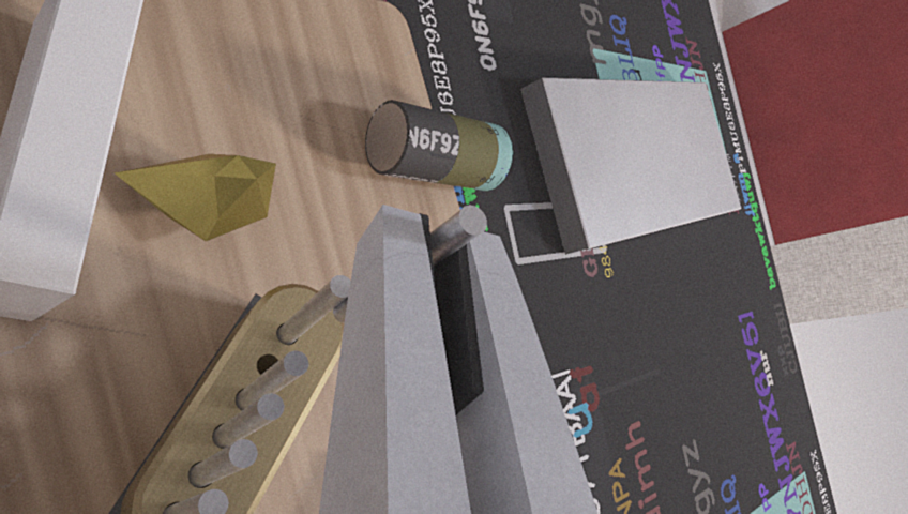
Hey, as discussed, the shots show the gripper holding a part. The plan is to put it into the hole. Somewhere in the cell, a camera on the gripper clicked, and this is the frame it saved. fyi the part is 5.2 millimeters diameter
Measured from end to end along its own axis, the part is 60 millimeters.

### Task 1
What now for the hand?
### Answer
Tilt the part's rear end 2.5° toward the top of the picture, pivoting on its leading end. Move the part 9.1 mm to the left and 7.4 mm toward the bottom of the picture. Then guide it straight in.
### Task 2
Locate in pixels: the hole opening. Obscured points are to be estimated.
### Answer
(268, 365)
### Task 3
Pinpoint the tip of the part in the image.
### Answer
(343, 312)
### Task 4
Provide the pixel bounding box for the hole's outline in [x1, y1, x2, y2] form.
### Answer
[256, 354, 280, 377]
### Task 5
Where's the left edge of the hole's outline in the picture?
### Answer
(256, 364)
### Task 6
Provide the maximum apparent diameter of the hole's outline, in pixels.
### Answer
24
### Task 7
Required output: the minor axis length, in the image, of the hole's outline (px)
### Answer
23
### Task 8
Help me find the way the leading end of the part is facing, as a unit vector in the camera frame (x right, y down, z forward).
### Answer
[-0.48, 0.31, 0.82]
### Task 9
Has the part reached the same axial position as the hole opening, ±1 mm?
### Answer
No
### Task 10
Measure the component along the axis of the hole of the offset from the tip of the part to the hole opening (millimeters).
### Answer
28.0
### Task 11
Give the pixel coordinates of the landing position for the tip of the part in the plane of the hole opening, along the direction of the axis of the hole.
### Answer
(305, 342)
